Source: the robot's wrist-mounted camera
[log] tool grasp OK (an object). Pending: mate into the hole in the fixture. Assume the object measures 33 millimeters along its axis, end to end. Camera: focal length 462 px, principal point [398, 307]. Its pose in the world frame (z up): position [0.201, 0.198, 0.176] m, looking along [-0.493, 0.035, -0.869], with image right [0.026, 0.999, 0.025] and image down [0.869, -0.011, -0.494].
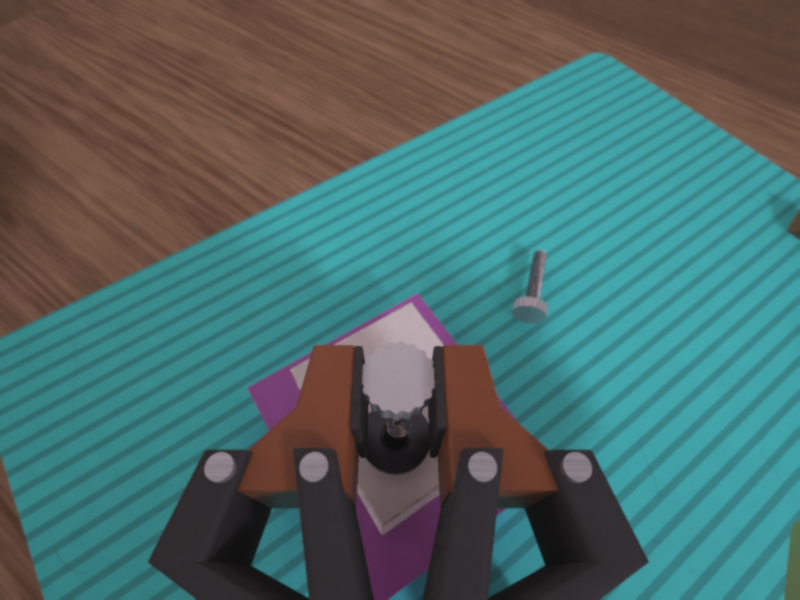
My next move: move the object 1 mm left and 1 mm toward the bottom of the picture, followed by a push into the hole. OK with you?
Yes. It's already straight, so go ahead.
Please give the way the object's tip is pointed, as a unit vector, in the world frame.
[0.01, 0.02, -1.00]
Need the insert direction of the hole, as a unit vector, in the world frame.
[0.00, 0.00, -1.00]
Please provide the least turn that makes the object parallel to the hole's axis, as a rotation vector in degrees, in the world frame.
[-1, 1, 0]
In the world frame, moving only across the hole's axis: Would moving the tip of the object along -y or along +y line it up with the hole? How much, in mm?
-y, 1 mm
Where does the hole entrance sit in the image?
[395, 435]
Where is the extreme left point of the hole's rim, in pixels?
[383, 435]
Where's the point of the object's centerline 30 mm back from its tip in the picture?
[398, 382]
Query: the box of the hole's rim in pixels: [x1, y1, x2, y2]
[383, 424, 407, 448]
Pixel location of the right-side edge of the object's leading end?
[410, 426]
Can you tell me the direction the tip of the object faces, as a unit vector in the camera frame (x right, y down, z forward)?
[0.00, 0.50, 0.86]
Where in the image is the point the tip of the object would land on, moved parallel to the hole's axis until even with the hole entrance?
[397, 433]
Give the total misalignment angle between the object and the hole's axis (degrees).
2°
